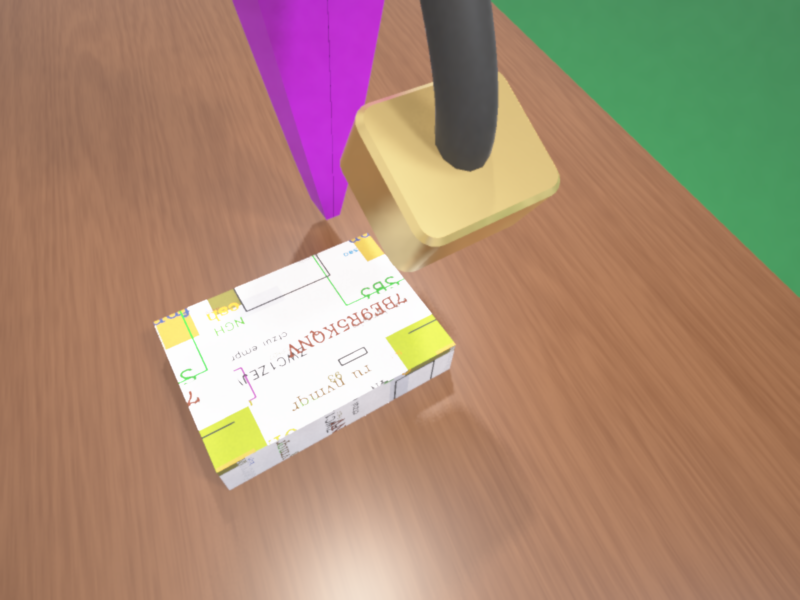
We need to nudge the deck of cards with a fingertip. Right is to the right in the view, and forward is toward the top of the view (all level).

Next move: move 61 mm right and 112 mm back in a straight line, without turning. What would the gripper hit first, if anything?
The deck of cards
